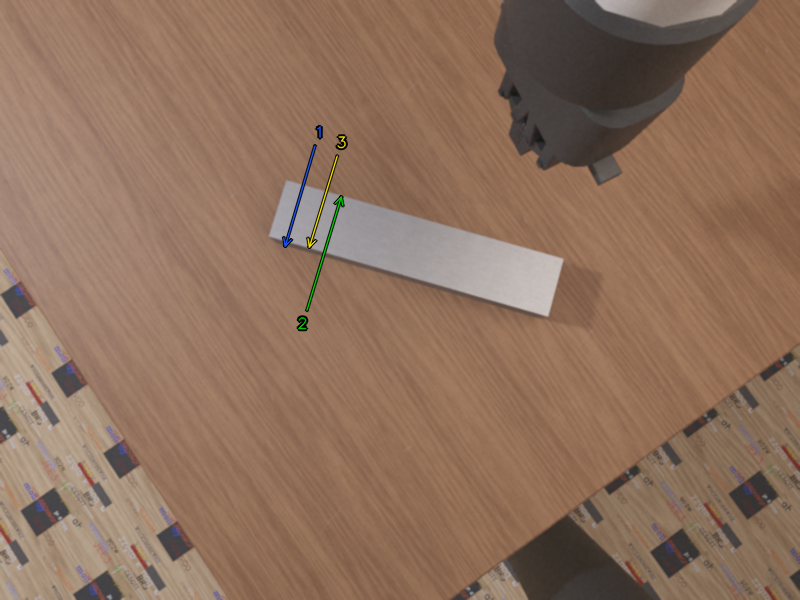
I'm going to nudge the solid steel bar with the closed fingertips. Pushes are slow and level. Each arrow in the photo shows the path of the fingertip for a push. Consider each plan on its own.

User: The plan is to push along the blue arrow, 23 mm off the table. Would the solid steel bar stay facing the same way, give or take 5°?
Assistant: No

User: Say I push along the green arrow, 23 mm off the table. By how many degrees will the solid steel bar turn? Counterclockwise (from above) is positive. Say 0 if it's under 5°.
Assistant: -27
